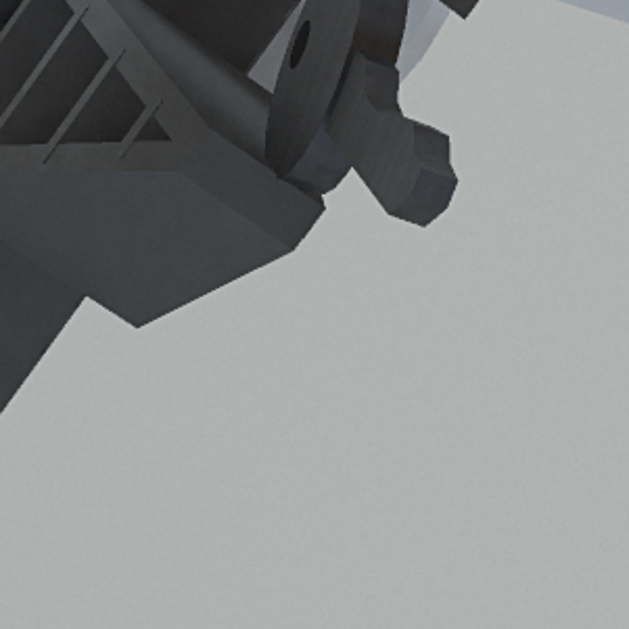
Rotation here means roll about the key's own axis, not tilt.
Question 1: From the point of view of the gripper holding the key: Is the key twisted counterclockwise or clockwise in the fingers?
clockwise
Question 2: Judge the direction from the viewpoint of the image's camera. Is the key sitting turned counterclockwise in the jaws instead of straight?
yes
